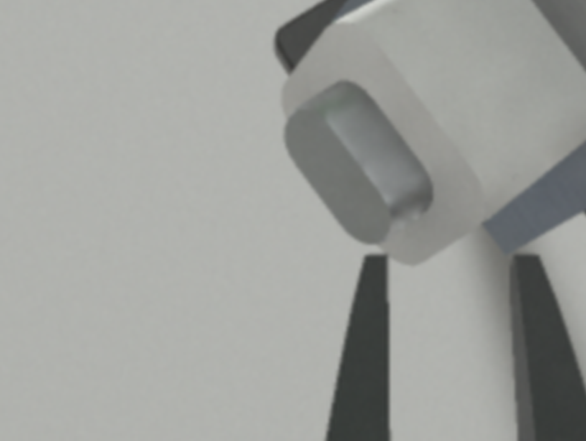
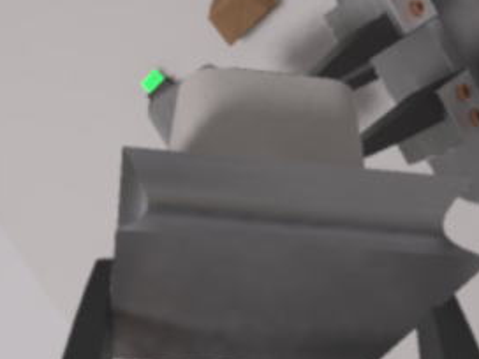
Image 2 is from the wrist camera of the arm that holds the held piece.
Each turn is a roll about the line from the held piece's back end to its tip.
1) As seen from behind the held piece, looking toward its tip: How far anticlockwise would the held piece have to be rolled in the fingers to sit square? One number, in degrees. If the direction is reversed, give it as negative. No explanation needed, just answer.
+9
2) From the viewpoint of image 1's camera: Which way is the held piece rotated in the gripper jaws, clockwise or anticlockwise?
Anticlockwise
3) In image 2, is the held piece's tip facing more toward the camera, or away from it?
Away
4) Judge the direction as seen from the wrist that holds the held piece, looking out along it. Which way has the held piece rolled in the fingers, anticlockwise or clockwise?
Clockwise
